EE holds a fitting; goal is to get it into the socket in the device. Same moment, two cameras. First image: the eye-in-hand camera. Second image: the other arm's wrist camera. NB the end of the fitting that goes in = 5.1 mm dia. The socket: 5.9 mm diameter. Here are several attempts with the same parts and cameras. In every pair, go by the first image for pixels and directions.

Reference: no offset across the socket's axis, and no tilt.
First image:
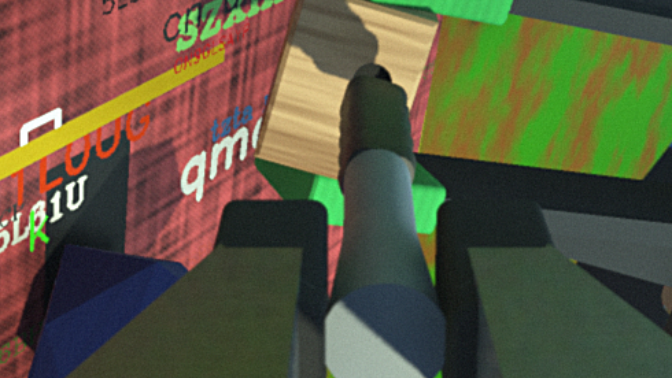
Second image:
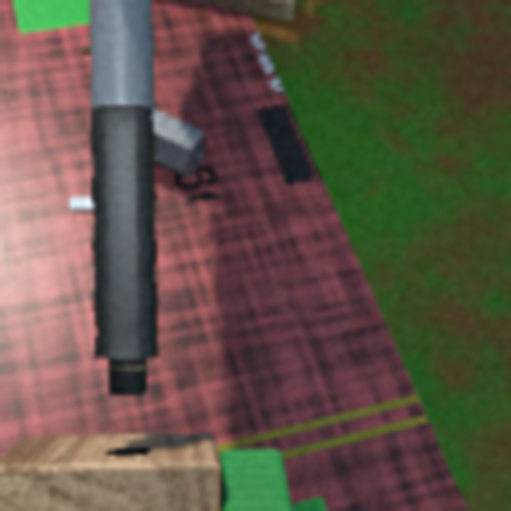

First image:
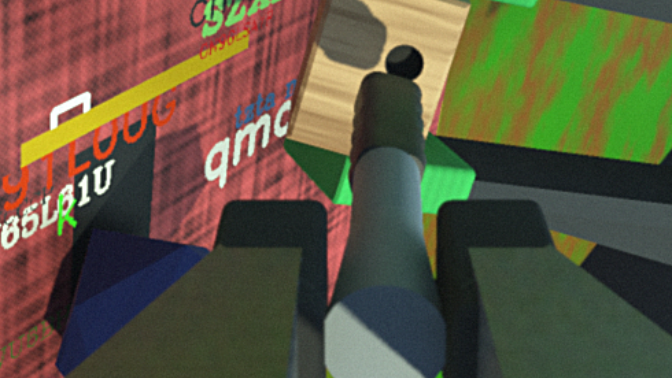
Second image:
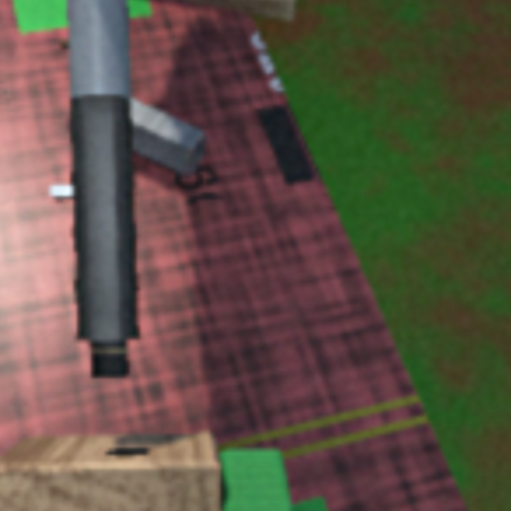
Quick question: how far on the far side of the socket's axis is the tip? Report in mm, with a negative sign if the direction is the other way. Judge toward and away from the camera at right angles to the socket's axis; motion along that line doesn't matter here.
1.5
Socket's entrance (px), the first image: (404, 63)

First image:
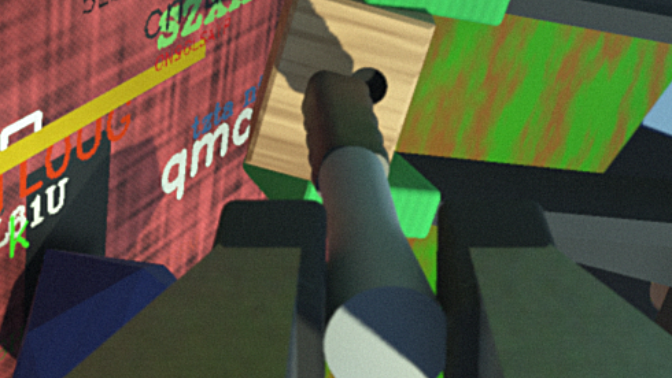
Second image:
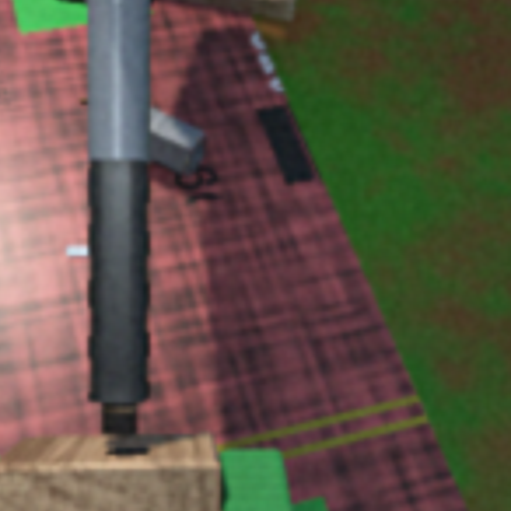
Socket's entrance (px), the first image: (367, 86)

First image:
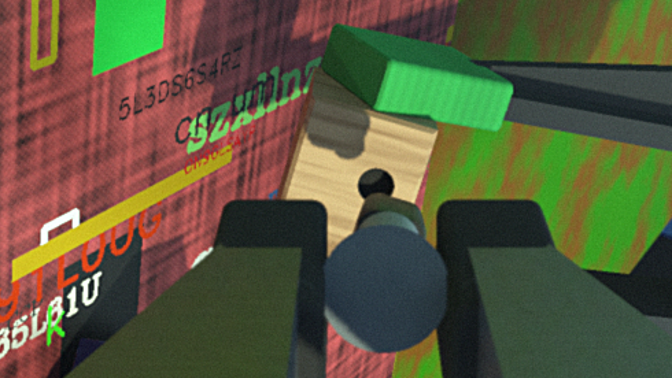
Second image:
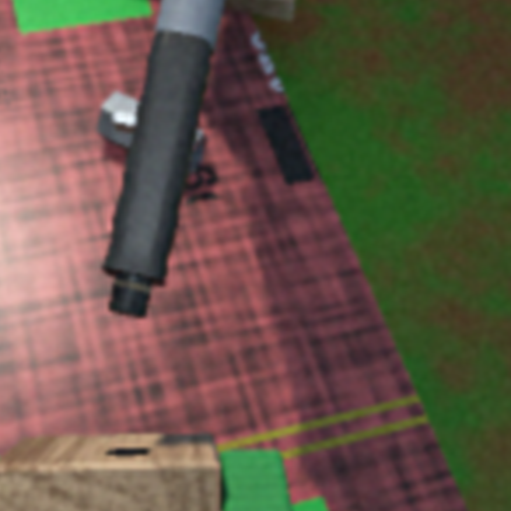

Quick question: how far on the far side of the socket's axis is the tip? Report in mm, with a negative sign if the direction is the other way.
0.5
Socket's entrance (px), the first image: (376, 186)

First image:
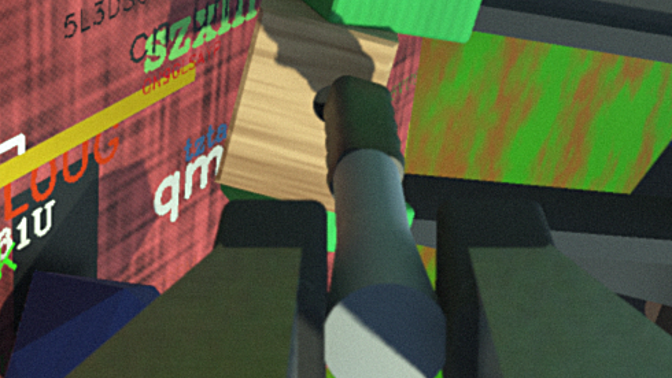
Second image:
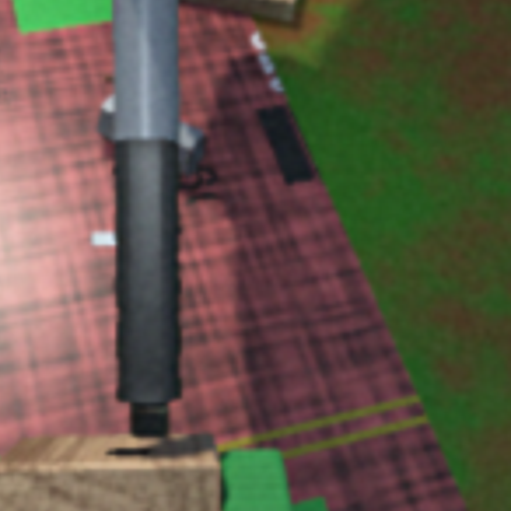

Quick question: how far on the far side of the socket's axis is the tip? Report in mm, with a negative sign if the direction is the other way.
-2.2
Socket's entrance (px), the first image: (332, 105)

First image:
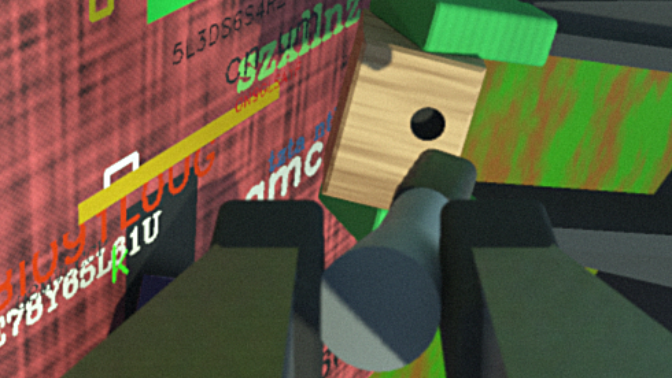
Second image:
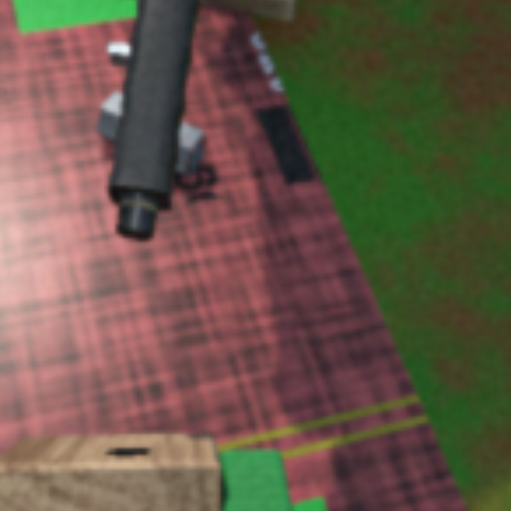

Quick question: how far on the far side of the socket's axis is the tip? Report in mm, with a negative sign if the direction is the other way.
-0.8
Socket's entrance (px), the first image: (427, 124)
